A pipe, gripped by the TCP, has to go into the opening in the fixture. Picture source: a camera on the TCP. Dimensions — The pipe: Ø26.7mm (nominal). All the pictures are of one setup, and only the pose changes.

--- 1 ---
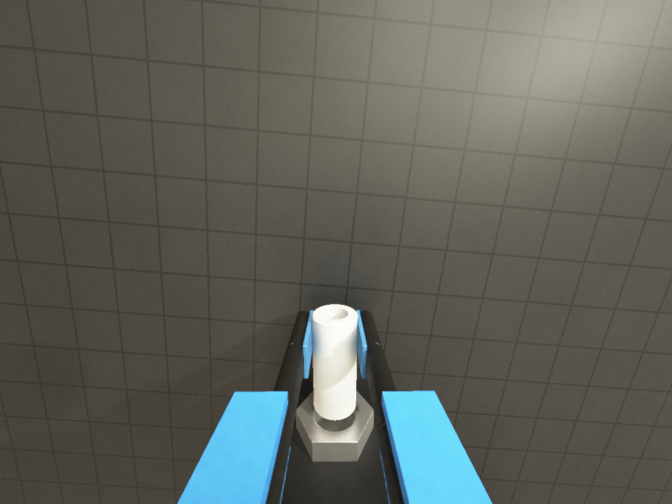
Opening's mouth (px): (334, 409)
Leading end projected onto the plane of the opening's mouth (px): (334, 409)

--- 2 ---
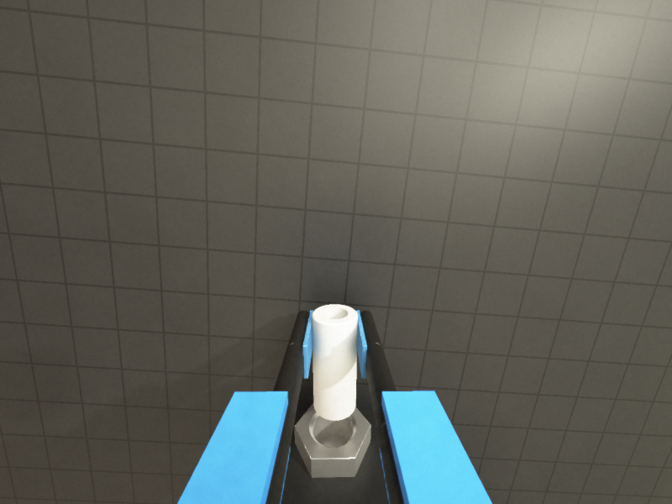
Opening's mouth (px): (332, 425)
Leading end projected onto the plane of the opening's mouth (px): (334, 427)

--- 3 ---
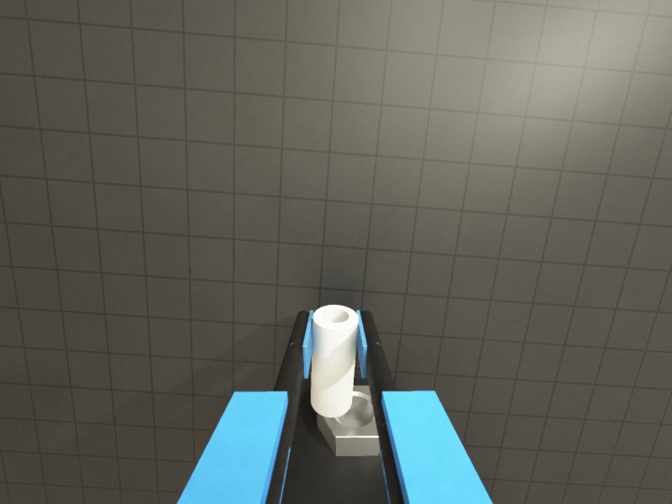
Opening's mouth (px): (354, 407)
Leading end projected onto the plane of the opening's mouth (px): (331, 413)

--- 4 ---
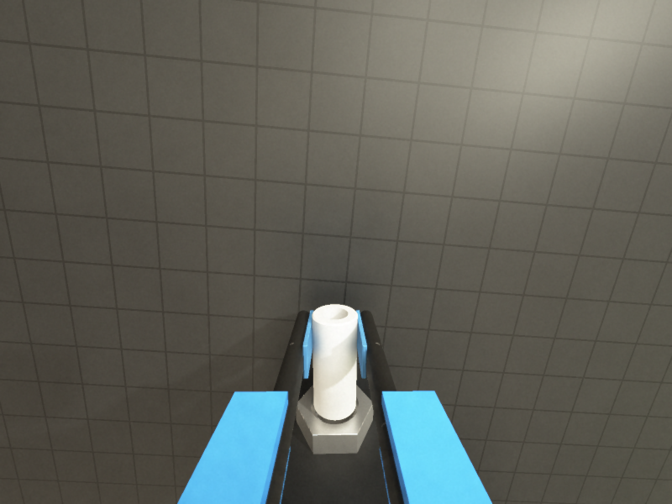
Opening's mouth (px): (334, 403)
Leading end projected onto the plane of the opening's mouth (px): (334, 405)

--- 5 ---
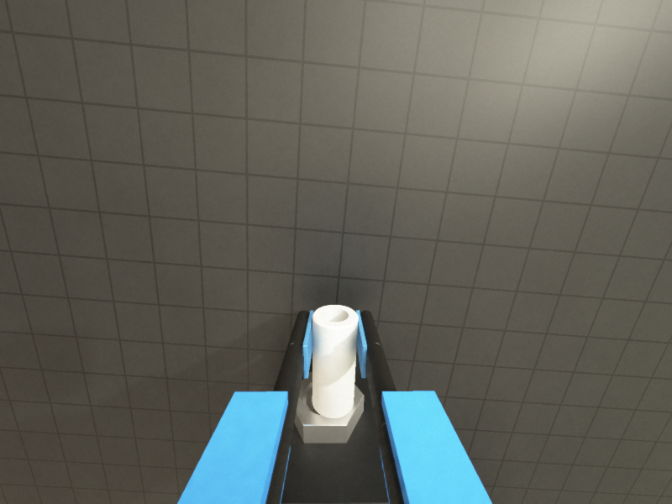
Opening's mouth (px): (326, 394)
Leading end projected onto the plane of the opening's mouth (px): (332, 400)

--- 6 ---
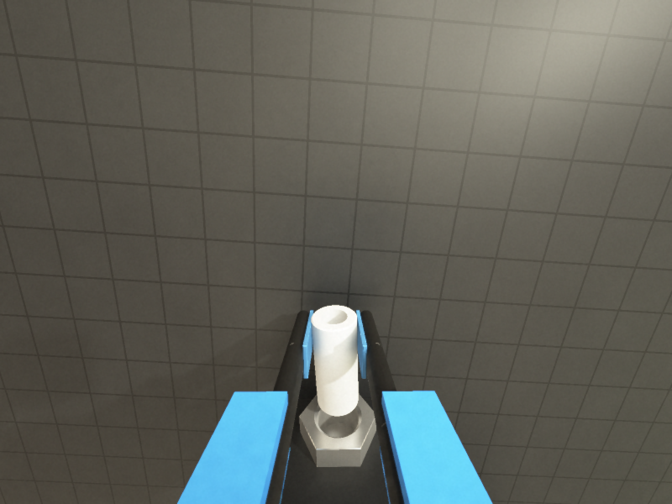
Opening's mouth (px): (337, 414)
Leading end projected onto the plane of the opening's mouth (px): (338, 409)

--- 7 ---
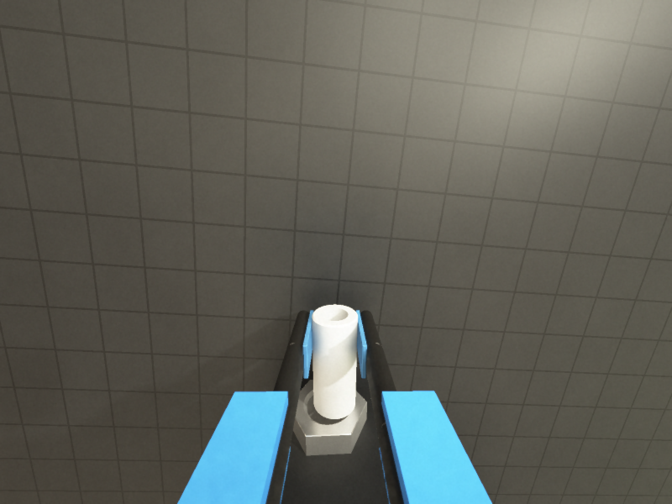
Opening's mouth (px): (327, 403)
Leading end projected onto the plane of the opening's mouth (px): (334, 401)

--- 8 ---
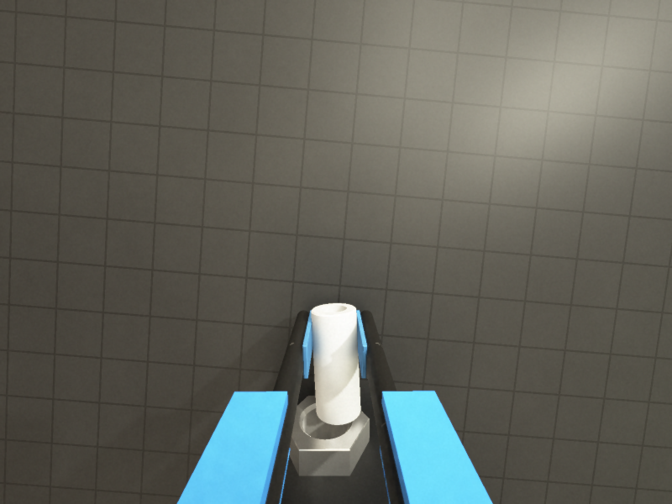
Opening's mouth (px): (326, 418)
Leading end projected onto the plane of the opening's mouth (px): (338, 411)
